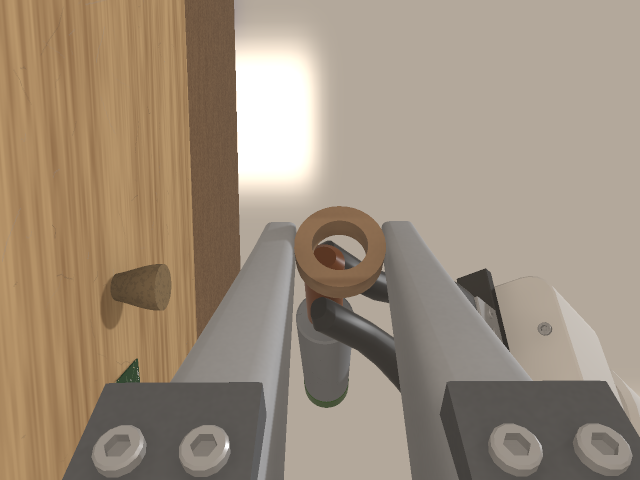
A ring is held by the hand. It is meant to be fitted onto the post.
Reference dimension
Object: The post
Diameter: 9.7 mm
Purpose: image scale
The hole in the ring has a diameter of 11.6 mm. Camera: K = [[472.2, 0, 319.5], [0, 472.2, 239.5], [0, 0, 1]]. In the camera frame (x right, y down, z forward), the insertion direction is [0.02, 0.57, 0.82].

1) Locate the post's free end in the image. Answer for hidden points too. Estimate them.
(323, 257)

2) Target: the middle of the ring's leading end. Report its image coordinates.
(339, 258)

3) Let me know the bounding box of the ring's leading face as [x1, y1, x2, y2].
[296, 221, 383, 298]

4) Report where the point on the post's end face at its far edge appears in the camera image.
(323, 246)

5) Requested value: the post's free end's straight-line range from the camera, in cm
10.7 cm

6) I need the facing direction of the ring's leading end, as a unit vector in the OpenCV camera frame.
[0.02, 0.49, 0.87]

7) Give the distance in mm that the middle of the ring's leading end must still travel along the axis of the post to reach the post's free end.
3.5 mm

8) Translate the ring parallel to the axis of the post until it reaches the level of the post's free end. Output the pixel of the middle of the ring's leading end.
(339, 266)

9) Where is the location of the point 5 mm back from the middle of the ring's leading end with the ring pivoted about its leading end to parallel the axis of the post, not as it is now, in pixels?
(339, 245)

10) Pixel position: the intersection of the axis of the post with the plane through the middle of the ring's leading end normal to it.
(323, 248)

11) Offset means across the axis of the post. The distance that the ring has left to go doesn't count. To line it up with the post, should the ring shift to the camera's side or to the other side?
the other side

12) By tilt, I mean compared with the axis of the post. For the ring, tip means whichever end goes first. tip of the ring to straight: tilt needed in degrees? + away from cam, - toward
-5.7°

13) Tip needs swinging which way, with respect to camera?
Toward the camera.

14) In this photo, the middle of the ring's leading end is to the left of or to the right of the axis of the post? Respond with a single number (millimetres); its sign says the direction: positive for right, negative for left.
3.5

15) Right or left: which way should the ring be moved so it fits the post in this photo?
left

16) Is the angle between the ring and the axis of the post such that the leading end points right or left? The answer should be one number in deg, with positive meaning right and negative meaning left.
0.0
